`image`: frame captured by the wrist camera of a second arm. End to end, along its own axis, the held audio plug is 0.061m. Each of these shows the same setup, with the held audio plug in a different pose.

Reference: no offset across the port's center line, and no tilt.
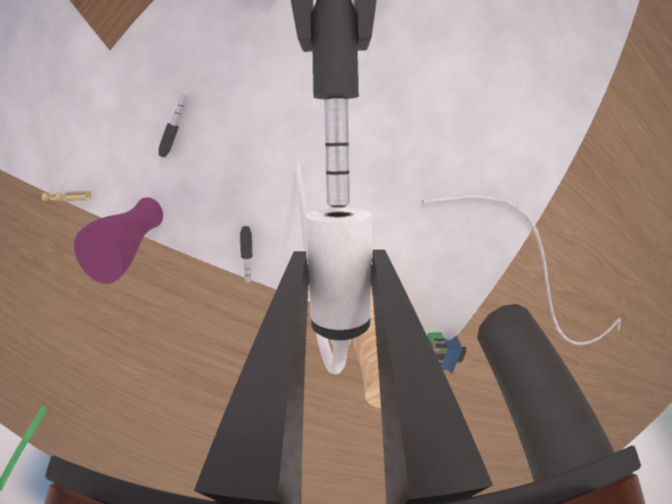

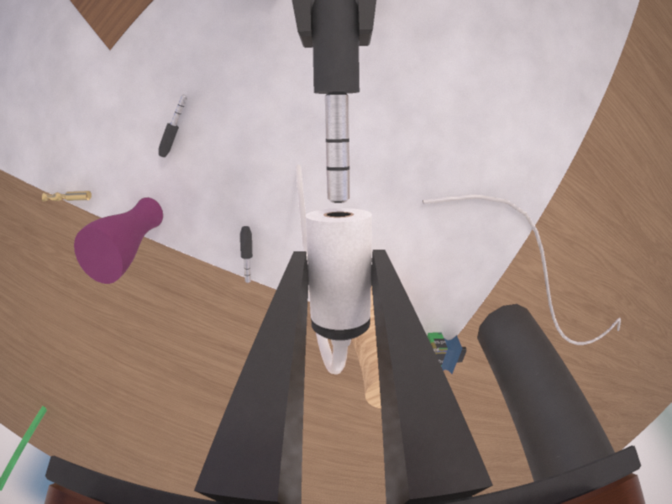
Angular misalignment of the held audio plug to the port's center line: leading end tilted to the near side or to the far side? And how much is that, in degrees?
4 degrees to the far side

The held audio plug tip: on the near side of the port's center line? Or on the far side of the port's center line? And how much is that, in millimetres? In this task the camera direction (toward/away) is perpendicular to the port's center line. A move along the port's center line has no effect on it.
1.3 mm to the far side

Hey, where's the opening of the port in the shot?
(338, 214)
